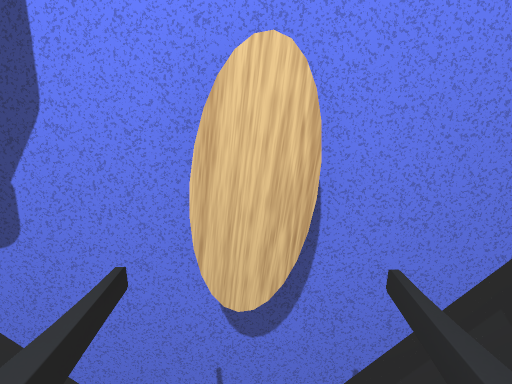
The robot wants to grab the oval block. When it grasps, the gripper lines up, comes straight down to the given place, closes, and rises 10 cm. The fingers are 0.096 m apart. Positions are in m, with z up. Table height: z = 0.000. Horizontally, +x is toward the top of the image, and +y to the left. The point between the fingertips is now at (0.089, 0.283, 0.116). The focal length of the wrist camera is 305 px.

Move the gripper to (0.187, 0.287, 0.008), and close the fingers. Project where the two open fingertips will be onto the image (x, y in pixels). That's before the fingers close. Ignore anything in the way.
(174, 38) and (330, 39)

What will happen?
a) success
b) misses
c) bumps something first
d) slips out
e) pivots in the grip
d

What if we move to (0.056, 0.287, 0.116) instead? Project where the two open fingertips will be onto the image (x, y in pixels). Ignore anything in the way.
(128, 347) and (368, 350)

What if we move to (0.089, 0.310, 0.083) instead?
(99, 237) and (301, 239)

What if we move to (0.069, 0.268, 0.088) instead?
(188, 280) and (391, 282)
